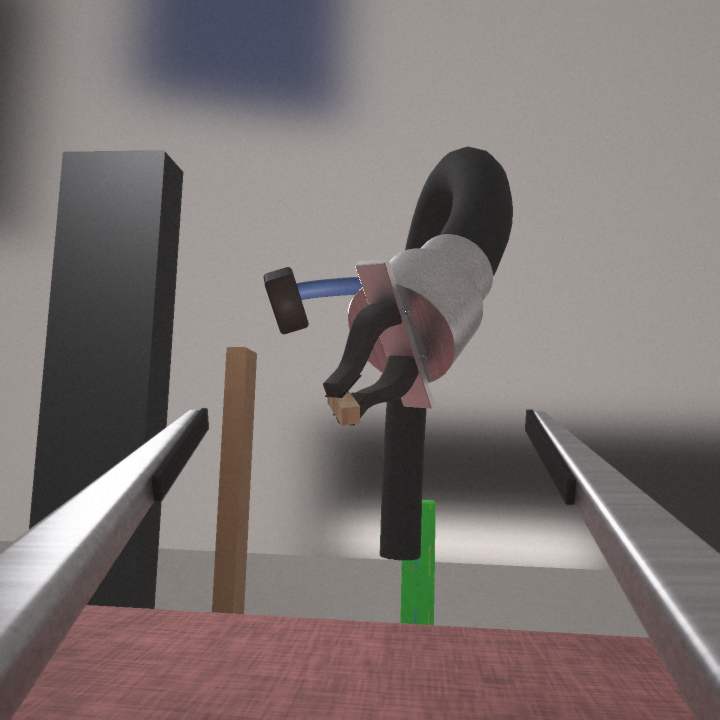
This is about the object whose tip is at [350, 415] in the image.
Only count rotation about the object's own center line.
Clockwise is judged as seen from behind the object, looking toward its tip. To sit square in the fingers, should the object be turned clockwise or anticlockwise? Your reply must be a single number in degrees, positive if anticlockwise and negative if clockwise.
-20.0
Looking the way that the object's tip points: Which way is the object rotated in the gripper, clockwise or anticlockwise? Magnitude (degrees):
anticlockwise, 20.0°
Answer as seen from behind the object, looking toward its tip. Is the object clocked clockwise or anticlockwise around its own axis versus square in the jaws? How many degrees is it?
anticlockwise, 20.0°
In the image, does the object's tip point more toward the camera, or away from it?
toward
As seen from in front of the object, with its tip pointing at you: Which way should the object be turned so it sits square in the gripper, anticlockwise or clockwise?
anticlockwise
